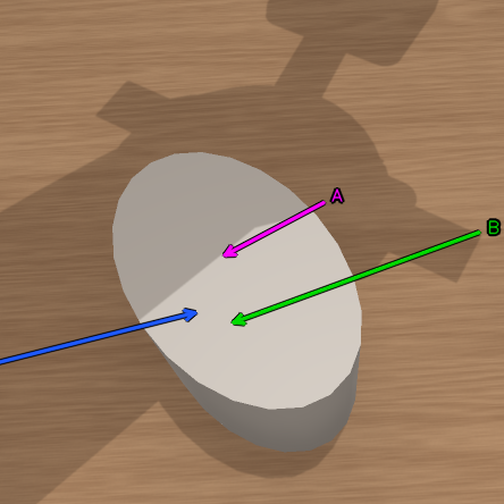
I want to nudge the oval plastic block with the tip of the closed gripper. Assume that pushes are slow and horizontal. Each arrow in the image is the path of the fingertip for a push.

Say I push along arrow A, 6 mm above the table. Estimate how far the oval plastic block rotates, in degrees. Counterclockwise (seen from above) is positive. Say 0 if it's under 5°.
27

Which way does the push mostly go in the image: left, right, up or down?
left
